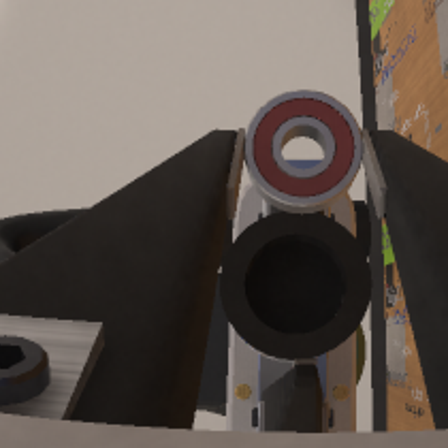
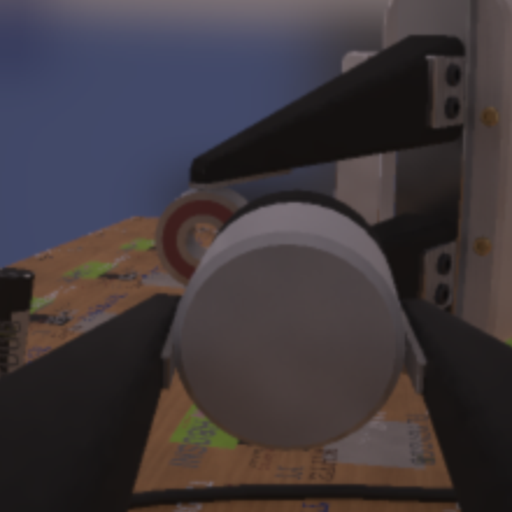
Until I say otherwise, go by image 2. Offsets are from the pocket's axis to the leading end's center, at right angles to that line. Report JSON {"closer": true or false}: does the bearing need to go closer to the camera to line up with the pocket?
{"closer": true}

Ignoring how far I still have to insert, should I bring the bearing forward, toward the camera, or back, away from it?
I should bring it forward.

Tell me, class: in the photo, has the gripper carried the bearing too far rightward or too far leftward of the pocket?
It has carried it too far leftward.

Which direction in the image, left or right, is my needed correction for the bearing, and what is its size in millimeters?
Right, 16.3 mm
